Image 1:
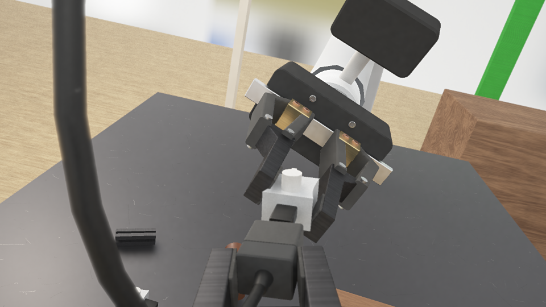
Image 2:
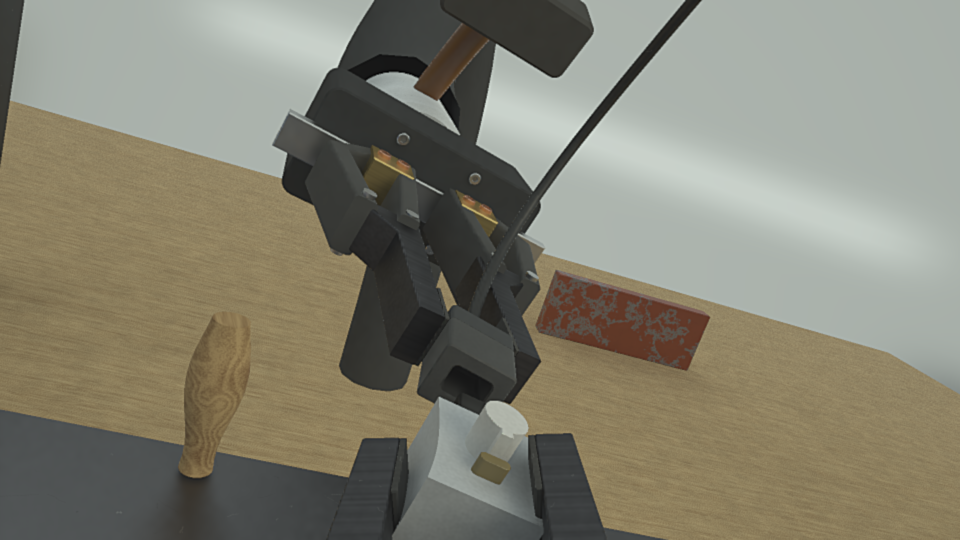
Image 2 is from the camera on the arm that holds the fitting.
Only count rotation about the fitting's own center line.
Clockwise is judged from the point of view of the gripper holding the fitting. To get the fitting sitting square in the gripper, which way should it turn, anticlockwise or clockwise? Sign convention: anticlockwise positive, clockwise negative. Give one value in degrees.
29.0
